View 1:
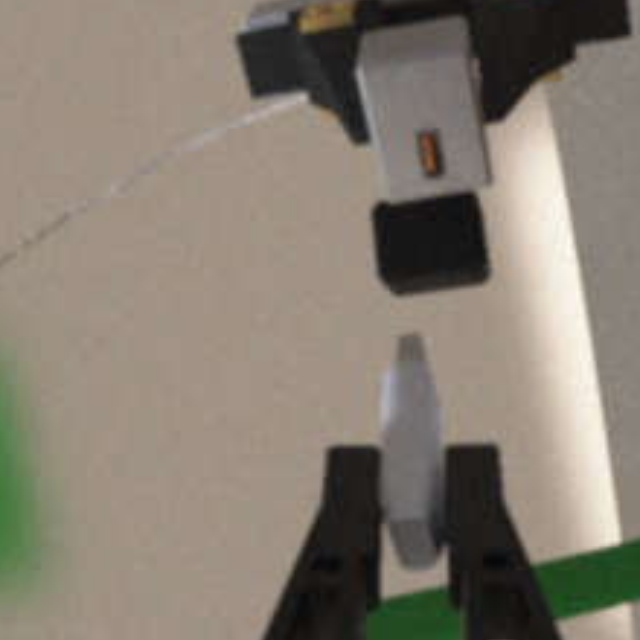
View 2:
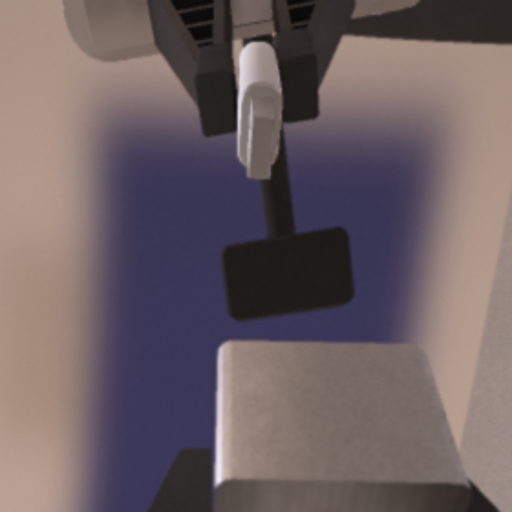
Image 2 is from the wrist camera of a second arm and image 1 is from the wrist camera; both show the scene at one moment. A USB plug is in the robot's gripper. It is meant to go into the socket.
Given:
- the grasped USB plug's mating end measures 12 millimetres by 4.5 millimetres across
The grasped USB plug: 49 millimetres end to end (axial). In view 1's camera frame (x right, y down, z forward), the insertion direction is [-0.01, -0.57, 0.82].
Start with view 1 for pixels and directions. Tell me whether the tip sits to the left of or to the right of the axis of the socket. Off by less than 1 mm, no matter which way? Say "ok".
left
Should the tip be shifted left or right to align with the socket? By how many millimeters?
4 mm right
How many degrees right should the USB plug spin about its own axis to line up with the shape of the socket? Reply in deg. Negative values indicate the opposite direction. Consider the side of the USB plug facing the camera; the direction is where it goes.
+1
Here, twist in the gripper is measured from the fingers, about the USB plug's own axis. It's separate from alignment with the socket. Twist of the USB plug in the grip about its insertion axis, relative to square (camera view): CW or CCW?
CCW
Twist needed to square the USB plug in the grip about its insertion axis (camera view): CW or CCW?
CW
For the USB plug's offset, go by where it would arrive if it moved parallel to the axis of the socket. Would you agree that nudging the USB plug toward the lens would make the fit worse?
No
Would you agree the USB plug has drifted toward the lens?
No
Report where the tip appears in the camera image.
(414, 358)
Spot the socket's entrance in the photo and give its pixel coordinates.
(431, 154)
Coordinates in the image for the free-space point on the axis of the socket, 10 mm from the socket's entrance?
(431, 171)
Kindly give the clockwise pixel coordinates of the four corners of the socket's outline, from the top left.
(417, 133), (436, 130), (445, 175), (426, 178)
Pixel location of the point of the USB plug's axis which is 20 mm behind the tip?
(414, 424)
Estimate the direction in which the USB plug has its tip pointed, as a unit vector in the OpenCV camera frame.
[-0.01, -0.57, 0.82]
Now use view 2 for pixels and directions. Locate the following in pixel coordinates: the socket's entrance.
(312, 408)
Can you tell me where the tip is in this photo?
(261, 148)
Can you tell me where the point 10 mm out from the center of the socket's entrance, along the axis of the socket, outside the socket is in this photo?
(307, 368)
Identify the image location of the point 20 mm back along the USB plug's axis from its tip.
(258, 115)
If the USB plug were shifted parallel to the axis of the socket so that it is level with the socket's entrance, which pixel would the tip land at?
(275, 334)
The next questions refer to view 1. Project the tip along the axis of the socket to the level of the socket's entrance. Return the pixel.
(416, 202)
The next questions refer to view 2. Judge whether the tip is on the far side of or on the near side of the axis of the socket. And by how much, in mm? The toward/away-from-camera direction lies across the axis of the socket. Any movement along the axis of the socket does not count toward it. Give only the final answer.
13 mm to the near side
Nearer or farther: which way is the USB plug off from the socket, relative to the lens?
Nearer
